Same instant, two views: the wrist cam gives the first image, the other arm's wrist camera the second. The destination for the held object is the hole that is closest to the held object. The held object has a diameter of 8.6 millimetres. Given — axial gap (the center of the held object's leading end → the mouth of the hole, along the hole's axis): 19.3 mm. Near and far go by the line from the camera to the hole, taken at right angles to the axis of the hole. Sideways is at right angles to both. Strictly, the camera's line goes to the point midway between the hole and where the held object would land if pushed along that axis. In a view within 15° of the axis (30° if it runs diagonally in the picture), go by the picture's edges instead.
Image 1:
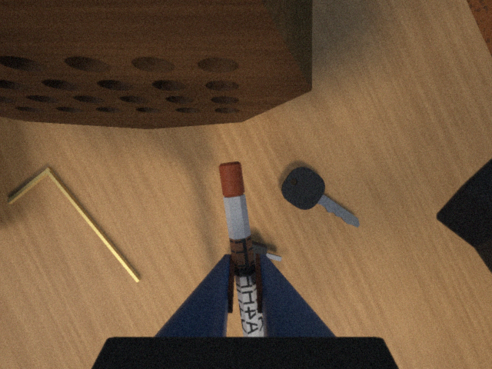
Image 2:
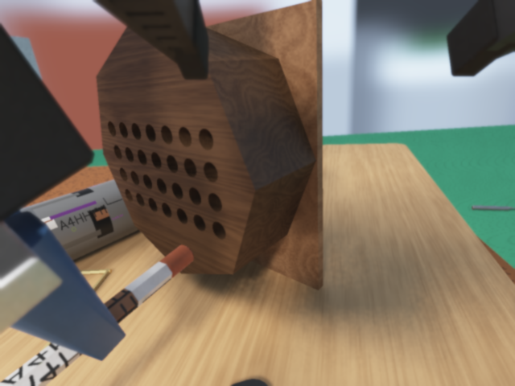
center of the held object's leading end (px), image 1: (229, 162)
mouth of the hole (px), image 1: (227, 110)
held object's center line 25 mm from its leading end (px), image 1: (238, 226)
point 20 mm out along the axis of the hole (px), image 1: (227, 163)
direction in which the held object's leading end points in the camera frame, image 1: [-0.14, -0.99, -0.10]
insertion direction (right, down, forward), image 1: [0.00, -1.00, -0.03]
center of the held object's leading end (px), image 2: (187, 252)
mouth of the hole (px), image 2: (218, 230)
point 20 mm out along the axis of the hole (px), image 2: (184, 249)
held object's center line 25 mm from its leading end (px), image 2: (140, 290)
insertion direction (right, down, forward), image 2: [0.65, -0.33, 0.69]
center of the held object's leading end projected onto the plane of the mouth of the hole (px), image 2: (220, 233)
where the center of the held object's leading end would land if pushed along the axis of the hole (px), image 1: (229, 111)

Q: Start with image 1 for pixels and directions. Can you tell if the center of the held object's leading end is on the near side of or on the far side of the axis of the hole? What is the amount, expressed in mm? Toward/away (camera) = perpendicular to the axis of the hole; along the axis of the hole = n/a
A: 1 mm to the far side

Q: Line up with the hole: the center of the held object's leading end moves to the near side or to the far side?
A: near side

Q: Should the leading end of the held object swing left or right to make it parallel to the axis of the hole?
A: right

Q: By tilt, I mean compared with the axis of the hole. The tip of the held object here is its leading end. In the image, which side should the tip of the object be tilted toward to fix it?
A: Right

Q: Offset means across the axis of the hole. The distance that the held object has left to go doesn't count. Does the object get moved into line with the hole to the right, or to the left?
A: left

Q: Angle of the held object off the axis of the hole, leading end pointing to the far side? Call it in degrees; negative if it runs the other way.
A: -4.0

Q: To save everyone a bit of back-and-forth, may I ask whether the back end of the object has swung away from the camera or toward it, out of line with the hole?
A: Away

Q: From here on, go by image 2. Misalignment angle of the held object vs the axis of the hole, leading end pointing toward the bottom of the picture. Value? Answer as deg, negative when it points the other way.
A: -8.0

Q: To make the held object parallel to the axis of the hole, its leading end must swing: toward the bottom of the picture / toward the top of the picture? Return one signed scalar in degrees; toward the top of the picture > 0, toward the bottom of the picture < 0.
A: -8.0
